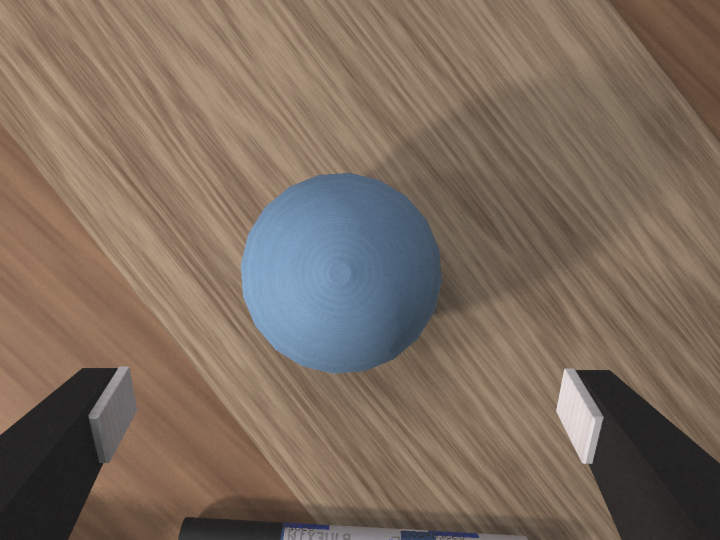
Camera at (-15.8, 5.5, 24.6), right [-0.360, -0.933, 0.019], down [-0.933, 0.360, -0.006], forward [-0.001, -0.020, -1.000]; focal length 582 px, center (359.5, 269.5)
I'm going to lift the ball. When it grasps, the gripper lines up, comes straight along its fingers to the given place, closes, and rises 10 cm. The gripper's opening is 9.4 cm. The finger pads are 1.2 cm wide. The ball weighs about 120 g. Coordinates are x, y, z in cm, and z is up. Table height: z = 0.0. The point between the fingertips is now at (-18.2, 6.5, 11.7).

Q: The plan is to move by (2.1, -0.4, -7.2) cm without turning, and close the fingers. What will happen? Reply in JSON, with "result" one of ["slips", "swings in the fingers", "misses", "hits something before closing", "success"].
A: {"result": "success"}
